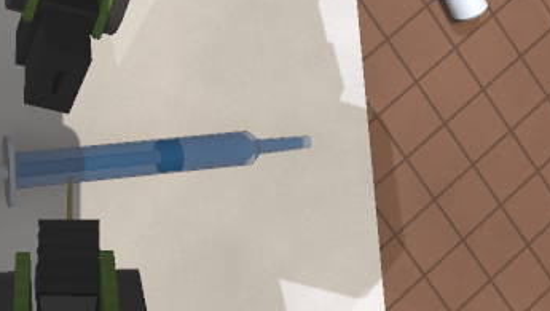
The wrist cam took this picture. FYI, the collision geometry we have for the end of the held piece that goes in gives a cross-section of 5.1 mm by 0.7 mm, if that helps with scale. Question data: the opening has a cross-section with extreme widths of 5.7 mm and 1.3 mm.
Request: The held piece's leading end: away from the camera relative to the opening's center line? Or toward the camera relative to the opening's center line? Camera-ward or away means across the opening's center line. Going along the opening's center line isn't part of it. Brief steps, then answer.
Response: Leading end at [70, 187], opening at [57, 82]
Gap along the axis ≈ 29.0 mm
Pushed straight in, it lands at [65, 60]
Its miss has a component of 21.9 px toward the camera
Scale that way ≈ 4.51 px/mm
Offset = 21.9 / 4.51 = 4.9 mm
Answer: Toward
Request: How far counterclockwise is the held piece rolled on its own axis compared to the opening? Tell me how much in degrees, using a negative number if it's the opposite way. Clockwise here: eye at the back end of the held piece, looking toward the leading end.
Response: +19
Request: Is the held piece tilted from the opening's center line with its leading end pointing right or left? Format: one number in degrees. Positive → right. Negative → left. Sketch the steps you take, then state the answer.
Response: Leading end at [70, 187]
10 mm back along its center line: [69, 242]
If it were straight, that would be at [71, 243]
The difference has a component of 2.5 px left
At about 7.38 px/mm, that's 2.5 / 7.38 = 0.3 mm
Its back end leans asin(0.3 / 10) = 2° that way, so its leading end points right
Answer: +2
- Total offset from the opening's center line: 5.1 mm
